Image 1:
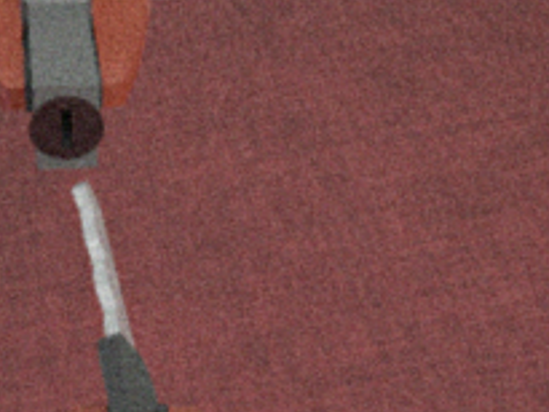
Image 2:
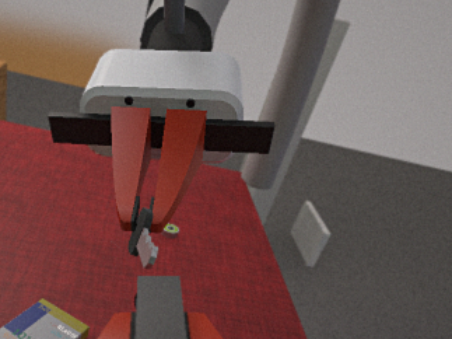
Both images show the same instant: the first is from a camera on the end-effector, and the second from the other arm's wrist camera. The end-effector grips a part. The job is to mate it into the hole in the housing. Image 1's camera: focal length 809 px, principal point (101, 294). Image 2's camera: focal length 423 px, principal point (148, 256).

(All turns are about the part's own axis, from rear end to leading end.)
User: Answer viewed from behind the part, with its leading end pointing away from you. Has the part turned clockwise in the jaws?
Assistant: no
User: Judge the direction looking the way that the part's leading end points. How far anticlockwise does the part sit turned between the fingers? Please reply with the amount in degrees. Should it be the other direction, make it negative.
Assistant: 19
